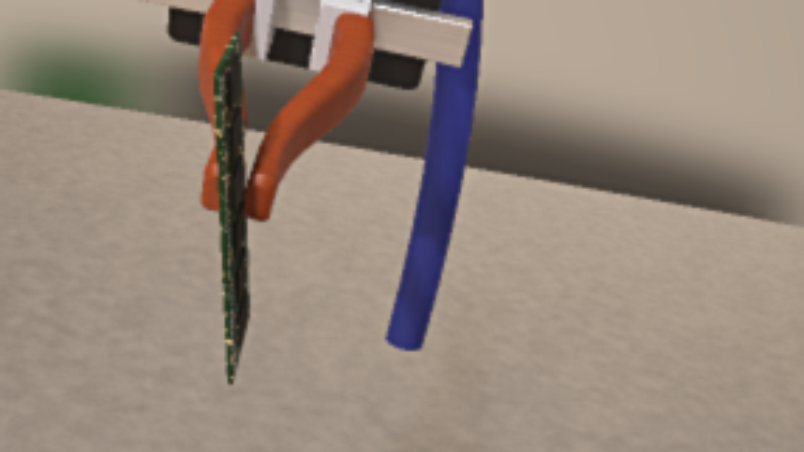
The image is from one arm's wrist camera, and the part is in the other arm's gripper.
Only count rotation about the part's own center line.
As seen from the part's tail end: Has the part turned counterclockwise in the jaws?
no

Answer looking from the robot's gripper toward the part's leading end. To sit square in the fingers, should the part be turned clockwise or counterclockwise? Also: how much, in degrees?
counterclockwise, 11°

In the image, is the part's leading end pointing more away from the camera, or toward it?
toward

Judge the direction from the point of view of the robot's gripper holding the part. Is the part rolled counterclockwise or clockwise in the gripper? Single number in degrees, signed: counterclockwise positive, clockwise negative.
-11
